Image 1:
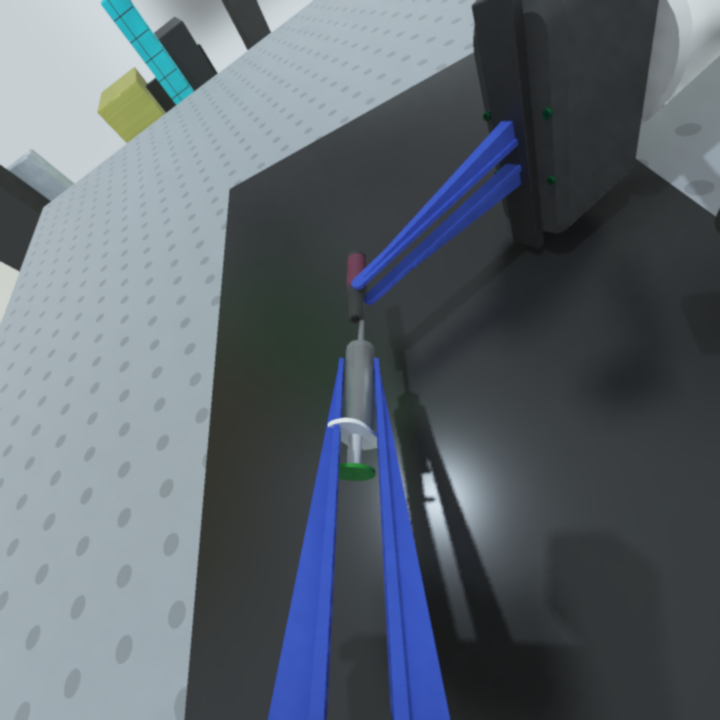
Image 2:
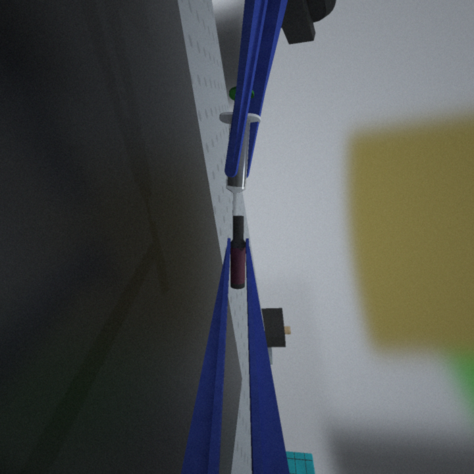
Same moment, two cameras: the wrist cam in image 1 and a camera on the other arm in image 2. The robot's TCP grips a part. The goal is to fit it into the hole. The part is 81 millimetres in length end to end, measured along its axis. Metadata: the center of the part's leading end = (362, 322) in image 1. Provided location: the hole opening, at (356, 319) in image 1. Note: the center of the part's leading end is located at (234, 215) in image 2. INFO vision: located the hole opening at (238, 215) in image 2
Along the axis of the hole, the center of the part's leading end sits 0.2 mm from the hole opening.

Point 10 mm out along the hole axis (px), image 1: (356, 333)
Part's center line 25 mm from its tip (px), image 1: (360, 358)
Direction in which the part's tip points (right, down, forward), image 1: [0.04, -0.79, 0.61]
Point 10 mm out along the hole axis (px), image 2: (238, 202)
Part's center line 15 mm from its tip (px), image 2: (235, 194)
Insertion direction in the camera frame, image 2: [-0.01, 0.98, 0.18]
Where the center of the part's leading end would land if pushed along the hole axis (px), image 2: (234, 216)
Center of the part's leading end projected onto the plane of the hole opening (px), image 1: (362, 321)
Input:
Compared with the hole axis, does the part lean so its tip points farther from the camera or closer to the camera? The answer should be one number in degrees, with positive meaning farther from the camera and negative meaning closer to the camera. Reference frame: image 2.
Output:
-2
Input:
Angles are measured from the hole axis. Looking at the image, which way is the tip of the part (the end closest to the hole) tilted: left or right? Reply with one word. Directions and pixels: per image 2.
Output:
left
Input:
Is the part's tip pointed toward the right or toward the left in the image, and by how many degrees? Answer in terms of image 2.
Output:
Toward the left, 3°
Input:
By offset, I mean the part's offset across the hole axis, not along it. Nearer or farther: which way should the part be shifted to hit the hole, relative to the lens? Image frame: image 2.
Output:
Farther
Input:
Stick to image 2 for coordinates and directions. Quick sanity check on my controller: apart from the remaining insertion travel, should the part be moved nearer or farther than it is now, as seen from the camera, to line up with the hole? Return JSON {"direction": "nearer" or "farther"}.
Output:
{"direction": "farther"}
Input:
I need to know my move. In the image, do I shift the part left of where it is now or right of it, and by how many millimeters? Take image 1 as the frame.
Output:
Left of it, 3 mm
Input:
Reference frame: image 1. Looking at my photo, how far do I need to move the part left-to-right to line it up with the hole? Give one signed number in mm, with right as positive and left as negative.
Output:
-3 mm
